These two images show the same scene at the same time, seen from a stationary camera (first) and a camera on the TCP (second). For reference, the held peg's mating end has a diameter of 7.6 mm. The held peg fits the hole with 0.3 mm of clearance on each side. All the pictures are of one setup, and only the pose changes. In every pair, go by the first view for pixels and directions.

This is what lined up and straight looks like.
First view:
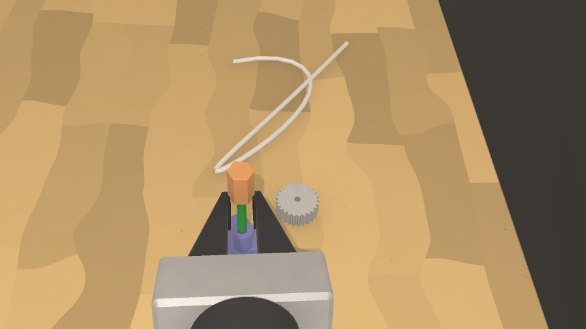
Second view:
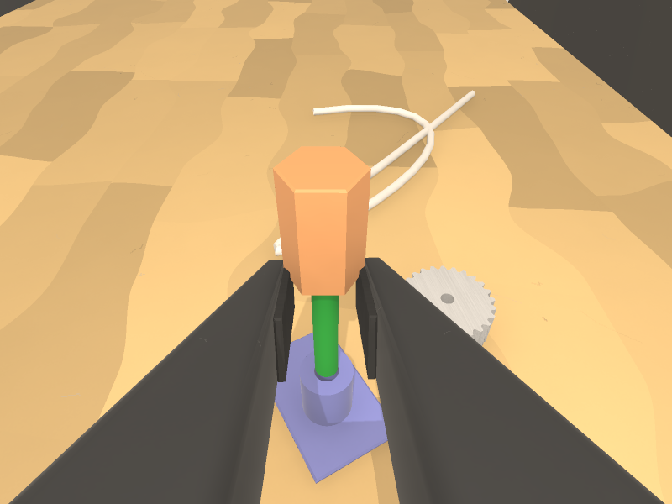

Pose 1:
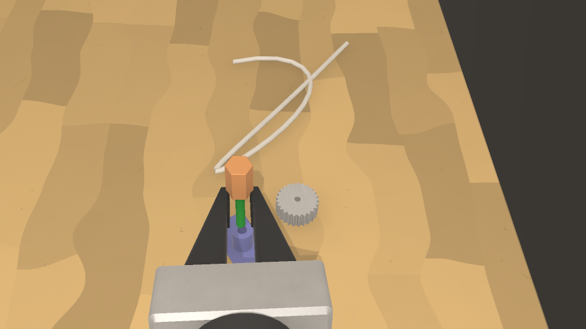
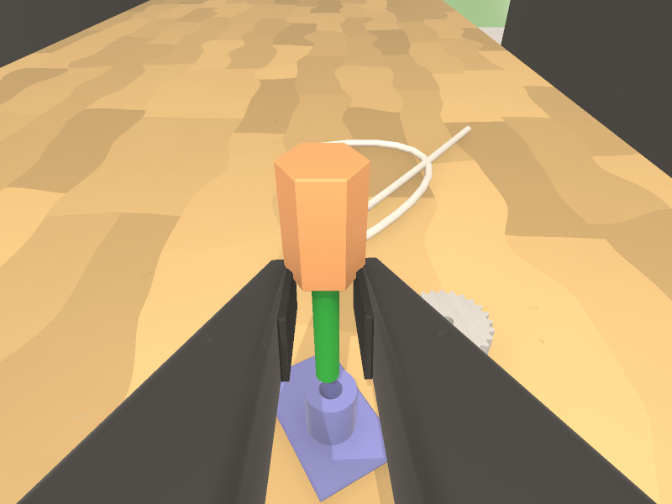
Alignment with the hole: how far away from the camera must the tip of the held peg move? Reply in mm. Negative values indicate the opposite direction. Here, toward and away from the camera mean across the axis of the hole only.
1.7
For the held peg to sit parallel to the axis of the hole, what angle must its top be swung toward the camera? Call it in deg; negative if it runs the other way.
0
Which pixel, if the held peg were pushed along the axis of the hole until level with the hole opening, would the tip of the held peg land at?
(241, 231)
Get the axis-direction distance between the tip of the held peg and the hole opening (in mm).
11.1

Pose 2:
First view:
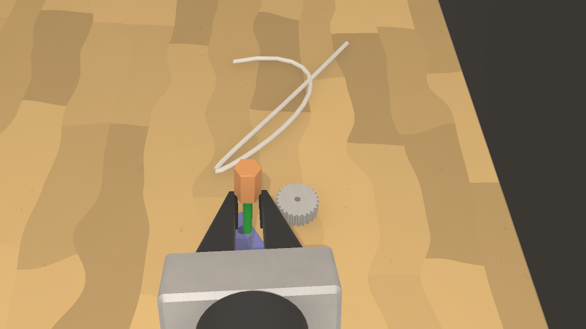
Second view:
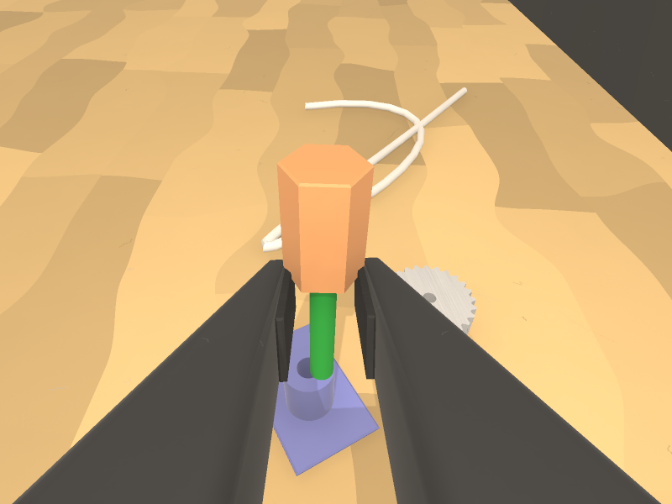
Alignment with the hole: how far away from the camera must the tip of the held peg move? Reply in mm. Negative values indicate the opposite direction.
4.4
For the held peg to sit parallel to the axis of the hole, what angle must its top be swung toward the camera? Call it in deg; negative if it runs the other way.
3
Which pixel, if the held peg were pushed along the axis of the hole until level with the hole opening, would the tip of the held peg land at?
(247, 234)
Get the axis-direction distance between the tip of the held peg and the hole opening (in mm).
5.6

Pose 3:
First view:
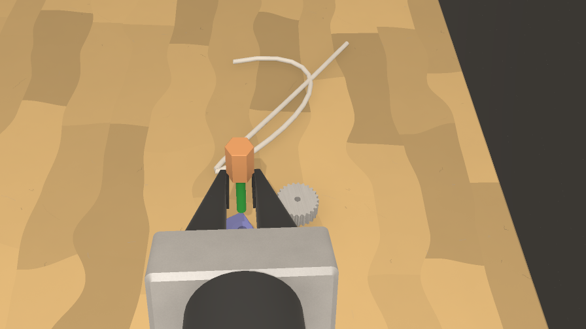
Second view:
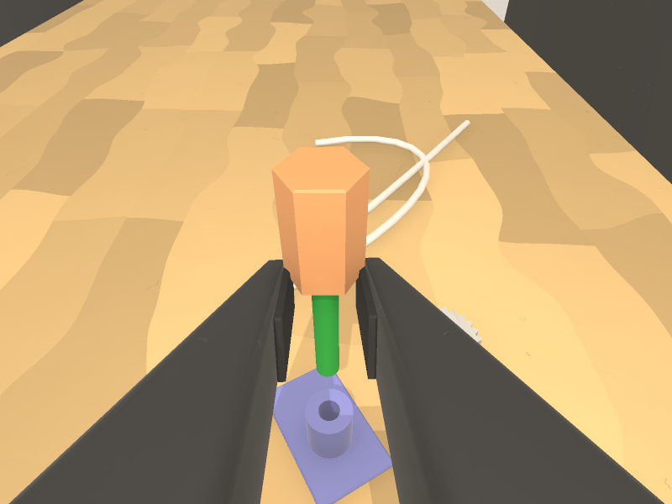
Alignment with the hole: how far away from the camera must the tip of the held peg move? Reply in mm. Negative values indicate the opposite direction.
0.0
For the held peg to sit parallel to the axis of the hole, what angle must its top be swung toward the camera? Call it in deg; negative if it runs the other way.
0
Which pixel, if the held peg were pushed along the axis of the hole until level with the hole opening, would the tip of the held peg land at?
(242, 229)
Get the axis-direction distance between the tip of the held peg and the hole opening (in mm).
29.1
